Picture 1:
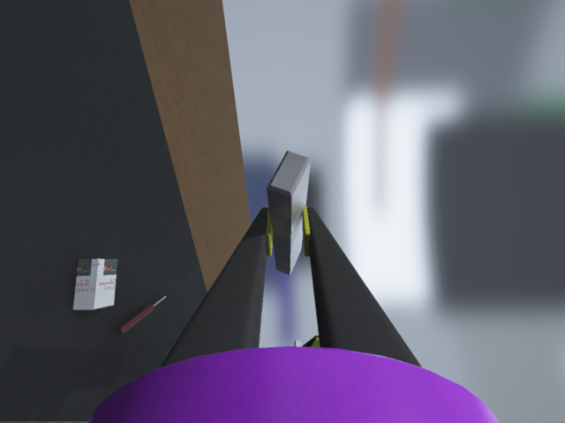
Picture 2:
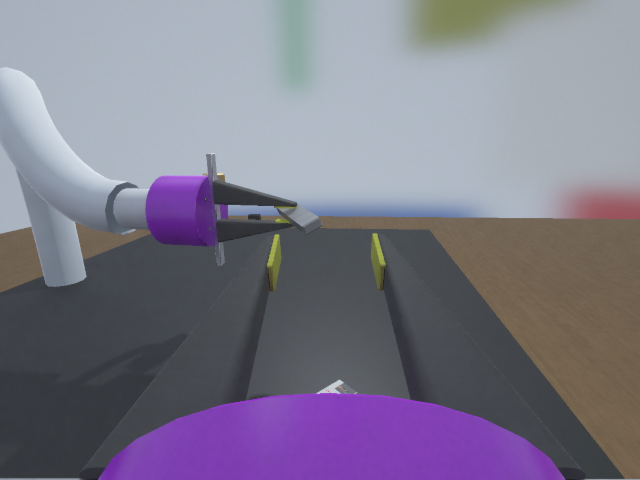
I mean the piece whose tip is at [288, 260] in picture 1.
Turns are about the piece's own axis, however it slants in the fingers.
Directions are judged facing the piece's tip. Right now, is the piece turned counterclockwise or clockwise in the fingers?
counterclockwise

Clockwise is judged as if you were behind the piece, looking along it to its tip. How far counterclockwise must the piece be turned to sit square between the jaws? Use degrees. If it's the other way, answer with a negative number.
24

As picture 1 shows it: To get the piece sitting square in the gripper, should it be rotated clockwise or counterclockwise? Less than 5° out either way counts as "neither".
counterclockwise

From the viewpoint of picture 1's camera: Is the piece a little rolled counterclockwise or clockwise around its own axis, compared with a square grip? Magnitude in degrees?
clockwise, 24°
